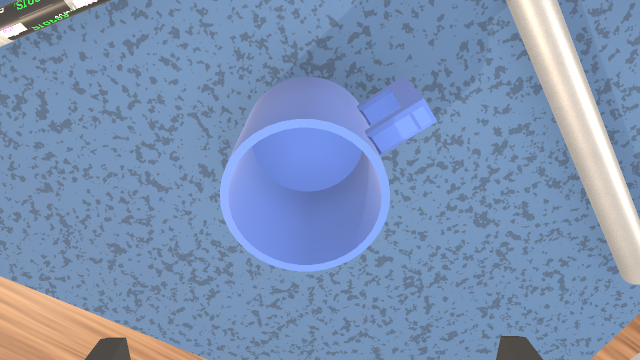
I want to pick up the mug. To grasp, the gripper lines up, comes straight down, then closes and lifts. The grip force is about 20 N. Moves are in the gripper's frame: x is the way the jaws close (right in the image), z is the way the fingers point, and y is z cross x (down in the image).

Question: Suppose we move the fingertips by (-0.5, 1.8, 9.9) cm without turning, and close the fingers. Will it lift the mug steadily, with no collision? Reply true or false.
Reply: false

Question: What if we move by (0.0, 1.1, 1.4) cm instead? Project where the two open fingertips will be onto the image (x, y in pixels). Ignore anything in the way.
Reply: (151, 342) and (475, 341)
